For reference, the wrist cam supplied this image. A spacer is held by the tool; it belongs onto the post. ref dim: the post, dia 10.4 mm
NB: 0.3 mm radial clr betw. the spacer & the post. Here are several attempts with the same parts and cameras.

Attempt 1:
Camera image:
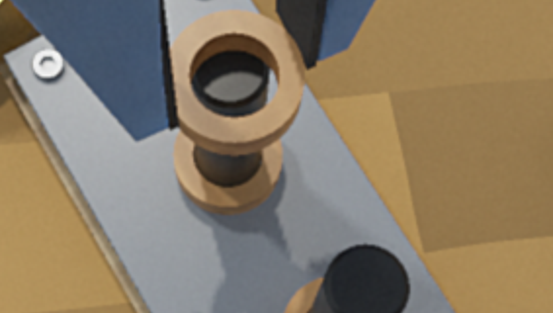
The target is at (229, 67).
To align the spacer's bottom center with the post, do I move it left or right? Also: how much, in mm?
1 mm left

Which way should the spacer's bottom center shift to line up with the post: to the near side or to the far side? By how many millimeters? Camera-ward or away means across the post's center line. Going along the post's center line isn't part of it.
3 mm to the far side

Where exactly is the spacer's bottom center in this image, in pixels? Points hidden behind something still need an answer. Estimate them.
(233, 90)

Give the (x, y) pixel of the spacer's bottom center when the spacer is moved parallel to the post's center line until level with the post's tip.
(233, 92)

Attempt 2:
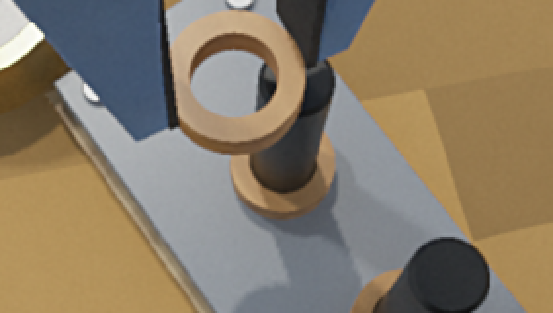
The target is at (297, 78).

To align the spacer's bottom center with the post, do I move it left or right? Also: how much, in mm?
8 mm right

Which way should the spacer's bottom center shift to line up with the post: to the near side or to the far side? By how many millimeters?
5 mm to the far side

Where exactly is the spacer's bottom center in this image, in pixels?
(234, 91)

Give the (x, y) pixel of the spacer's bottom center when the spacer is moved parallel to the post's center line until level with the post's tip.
(233, 110)

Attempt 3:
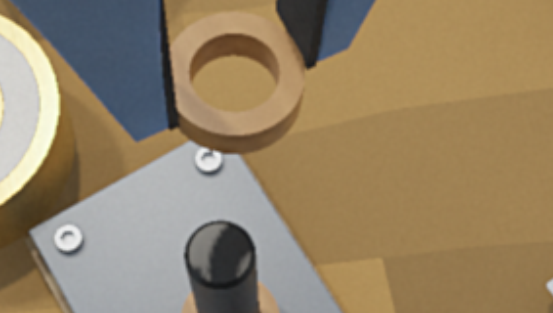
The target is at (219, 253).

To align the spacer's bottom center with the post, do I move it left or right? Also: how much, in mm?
4 mm left

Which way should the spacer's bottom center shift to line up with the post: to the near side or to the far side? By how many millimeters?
11 mm to the near side

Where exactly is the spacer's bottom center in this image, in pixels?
(233, 94)

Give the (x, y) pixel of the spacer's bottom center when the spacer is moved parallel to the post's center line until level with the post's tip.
(240, 177)

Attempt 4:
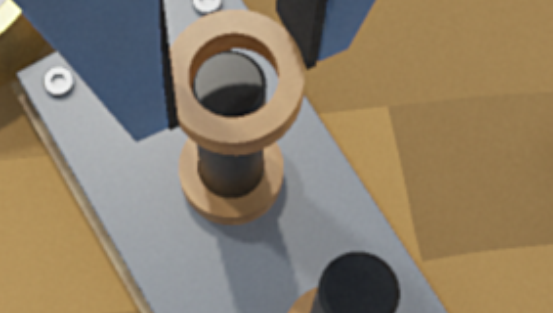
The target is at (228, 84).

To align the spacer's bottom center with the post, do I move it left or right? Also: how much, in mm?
1 mm left

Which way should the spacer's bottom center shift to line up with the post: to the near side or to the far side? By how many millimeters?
4 mm to the far side

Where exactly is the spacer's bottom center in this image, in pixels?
(235, 90)

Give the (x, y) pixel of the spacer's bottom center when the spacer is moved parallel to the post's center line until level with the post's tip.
(236, 113)

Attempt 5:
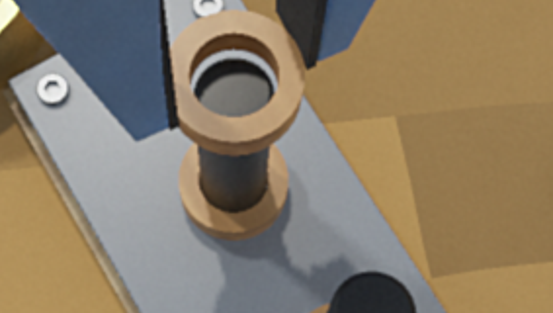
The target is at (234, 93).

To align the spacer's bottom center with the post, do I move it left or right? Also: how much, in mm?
0 mm

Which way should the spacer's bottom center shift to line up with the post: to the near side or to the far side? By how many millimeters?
0 mm

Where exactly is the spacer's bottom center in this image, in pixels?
(234, 91)

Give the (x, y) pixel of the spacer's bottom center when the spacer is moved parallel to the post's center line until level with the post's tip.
(234, 93)

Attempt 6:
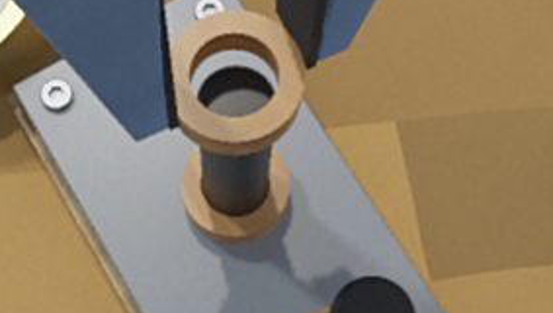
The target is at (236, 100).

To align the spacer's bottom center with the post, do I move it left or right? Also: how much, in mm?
0 mm

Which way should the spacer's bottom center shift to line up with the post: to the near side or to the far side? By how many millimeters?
0 mm

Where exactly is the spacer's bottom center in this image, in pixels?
(234, 91)

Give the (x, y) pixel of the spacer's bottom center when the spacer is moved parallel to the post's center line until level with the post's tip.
(234, 100)

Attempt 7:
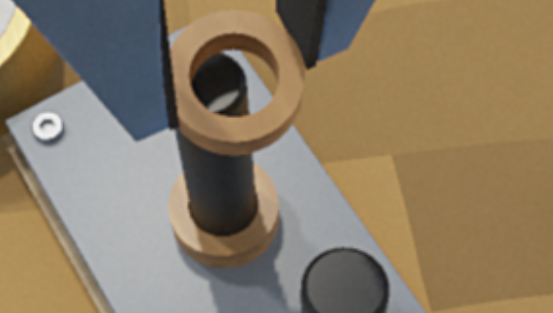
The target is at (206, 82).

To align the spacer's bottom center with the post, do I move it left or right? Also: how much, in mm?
3 mm left

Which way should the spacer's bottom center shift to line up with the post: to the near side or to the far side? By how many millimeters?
3 mm to the far side

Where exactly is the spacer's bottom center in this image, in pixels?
(234, 91)

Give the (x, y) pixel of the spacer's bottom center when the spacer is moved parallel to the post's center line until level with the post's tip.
(234, 96)

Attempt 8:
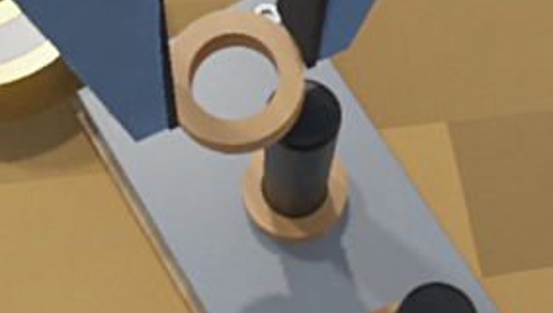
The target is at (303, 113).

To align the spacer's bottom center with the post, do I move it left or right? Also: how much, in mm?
9 mm right

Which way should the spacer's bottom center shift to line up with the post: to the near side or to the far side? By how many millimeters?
0 mm

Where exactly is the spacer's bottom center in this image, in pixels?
(236, 88)

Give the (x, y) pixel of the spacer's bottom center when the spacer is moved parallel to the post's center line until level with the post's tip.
(237, 114)
